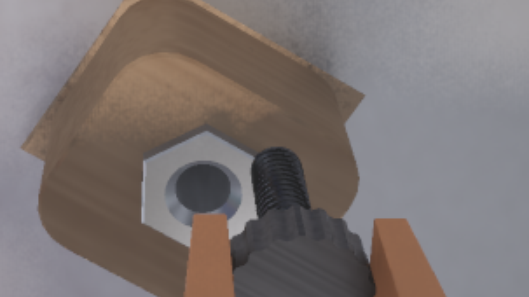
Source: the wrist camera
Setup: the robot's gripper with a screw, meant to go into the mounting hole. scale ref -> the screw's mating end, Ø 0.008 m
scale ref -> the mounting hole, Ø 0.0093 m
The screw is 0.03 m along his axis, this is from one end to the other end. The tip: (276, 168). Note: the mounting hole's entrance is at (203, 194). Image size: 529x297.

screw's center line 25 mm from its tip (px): (296, 278)
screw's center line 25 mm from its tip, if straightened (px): (296, 278)
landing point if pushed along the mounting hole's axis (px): (268, 126)
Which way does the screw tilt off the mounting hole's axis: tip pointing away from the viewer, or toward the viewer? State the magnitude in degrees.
0 degrees
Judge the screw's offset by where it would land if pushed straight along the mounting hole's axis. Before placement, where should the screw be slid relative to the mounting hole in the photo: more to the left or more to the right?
It should be slid more to the left.
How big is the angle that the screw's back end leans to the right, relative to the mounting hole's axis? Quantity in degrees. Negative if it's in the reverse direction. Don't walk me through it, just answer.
0
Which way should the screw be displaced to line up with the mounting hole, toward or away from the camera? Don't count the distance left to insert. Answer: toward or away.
away
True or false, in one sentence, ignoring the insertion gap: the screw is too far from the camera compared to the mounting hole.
False, it is not too far from the camera.
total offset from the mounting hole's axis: 1.63 cm
